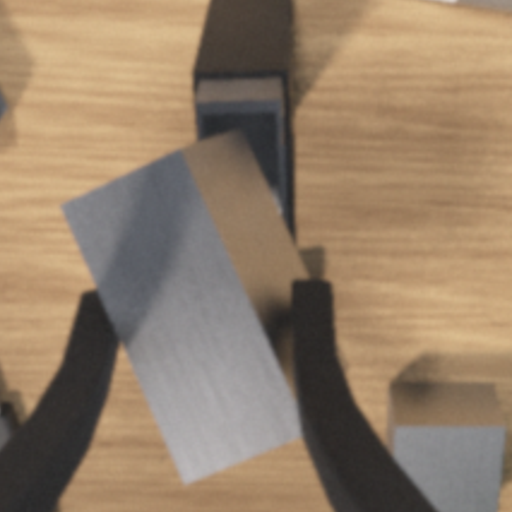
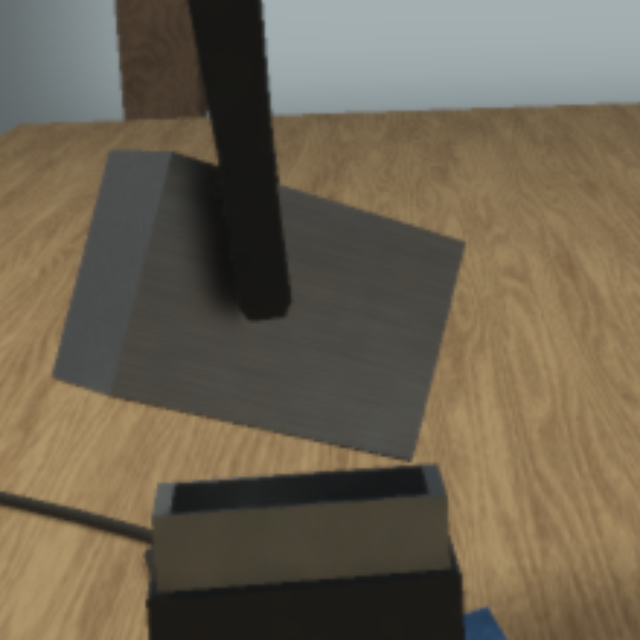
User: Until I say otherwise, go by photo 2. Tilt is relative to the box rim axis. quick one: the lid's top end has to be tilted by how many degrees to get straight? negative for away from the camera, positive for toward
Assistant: +14°
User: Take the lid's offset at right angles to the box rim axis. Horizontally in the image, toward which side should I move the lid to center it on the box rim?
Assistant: The right.
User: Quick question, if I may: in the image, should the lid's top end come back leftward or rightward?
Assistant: It should come back 17° leftward.
